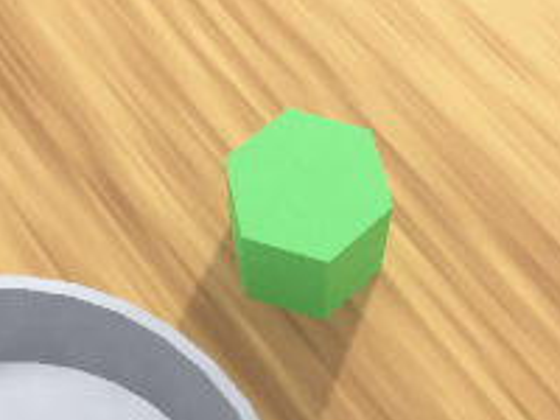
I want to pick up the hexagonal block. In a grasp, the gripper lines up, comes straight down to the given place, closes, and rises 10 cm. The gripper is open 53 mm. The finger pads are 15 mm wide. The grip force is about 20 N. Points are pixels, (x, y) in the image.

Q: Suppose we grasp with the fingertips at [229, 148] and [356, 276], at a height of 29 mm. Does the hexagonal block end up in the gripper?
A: Yes.
